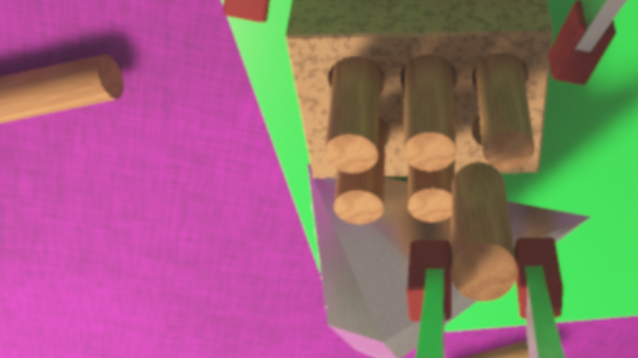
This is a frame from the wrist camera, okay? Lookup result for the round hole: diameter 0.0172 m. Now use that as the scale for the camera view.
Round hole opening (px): [498, 130]
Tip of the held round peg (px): [478, 186]
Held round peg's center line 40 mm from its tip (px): [482, 252]
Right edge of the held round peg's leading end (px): [504, 184]
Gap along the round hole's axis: 39.9 mm
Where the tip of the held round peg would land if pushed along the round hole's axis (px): [471, 92]
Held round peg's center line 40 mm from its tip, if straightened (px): [487, 307]
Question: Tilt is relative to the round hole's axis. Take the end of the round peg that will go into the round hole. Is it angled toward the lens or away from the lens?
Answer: Away from the lens
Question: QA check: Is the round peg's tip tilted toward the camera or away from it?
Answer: The tip is tilted 24° away from the camera.
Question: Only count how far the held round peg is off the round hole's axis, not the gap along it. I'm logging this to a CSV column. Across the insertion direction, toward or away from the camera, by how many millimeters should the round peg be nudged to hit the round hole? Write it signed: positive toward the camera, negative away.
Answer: -16.3
